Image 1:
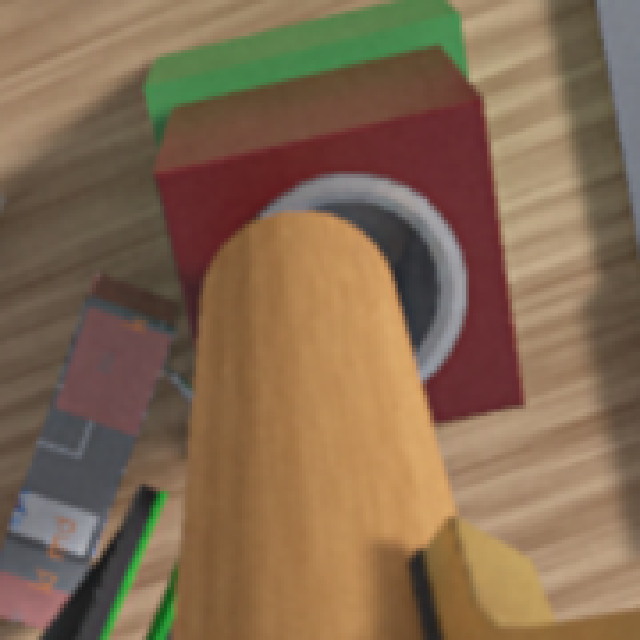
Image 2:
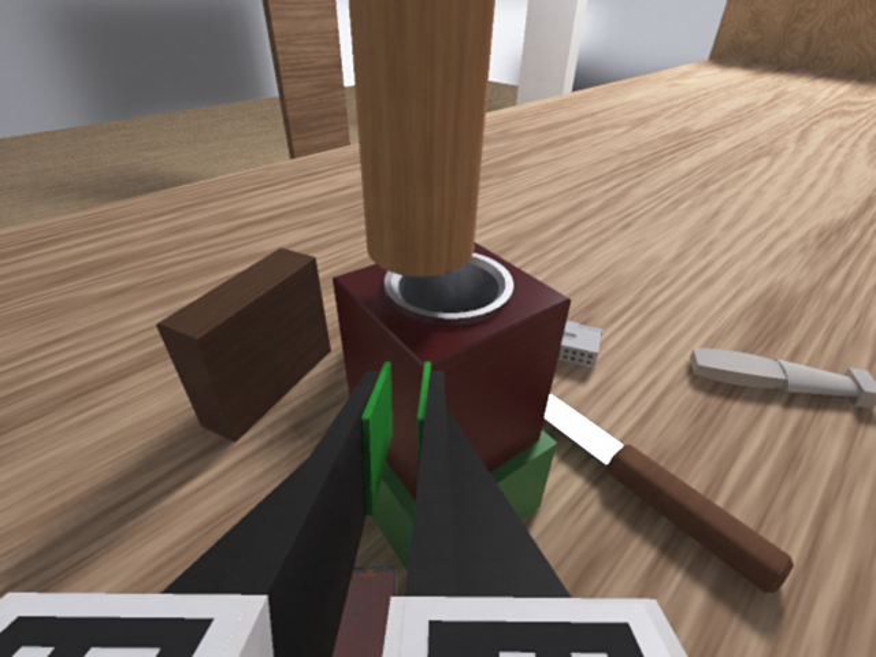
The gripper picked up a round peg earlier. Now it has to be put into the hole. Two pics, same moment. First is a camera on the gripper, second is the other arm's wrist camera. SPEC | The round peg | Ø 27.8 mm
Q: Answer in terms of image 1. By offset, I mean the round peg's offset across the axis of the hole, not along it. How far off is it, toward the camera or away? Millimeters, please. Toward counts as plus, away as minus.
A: +2.9 mm

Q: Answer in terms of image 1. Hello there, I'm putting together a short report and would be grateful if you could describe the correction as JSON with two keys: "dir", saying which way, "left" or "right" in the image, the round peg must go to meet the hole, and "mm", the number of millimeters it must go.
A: {"dir": "right", "mm": 7.3}

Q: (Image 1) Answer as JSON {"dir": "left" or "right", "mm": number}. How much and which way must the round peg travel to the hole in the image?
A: {"dir": "right", "mm": 7.3}

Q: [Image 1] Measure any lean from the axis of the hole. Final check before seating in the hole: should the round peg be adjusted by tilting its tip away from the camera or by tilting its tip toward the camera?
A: It should be adjusted by tilting its tip 2° away from the camera.

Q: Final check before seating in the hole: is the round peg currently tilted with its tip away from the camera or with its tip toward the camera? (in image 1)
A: It is tilted with its tip 2° toward the camera.
